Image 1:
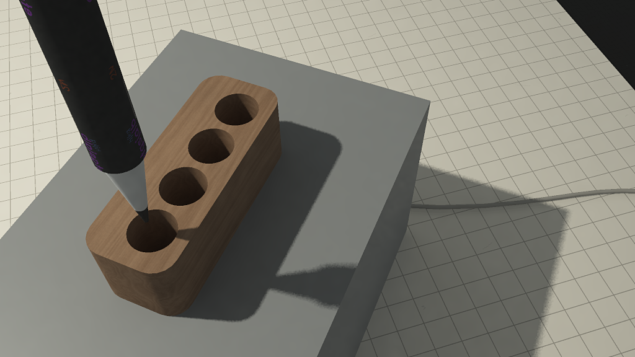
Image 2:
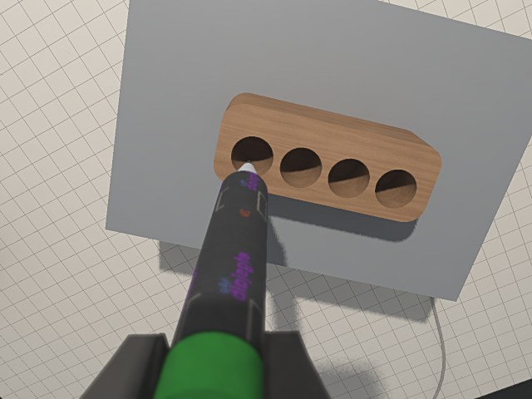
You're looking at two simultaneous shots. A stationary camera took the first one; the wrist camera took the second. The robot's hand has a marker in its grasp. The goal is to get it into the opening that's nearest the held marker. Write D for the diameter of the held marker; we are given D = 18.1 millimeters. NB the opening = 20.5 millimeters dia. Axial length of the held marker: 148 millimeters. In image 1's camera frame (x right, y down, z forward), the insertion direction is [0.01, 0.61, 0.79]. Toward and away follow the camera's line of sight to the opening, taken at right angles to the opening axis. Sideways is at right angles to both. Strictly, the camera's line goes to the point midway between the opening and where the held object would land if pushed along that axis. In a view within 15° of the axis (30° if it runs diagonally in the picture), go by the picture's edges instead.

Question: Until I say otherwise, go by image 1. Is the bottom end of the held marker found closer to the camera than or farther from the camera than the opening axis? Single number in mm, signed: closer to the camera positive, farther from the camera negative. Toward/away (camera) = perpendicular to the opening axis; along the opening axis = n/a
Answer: 1

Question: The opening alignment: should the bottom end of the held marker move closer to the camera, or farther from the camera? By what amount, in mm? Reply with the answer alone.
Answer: farther, 1 mm
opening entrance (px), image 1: (152, 230)
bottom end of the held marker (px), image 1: (146, 220)
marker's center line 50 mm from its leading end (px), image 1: (112, 135)
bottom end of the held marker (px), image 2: (249, 162)
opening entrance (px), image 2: (252, 157)
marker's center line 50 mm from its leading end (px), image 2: (242, 202)
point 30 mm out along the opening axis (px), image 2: (249, 176)
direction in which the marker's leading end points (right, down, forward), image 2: [0.01, -0.37, 0.93]
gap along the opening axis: 9 mm
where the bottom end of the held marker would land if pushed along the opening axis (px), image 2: (249, 157)
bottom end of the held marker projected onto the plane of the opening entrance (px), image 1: (151, 232)

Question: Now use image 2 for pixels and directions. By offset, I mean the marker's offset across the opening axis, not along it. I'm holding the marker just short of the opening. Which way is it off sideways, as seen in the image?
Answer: Left.
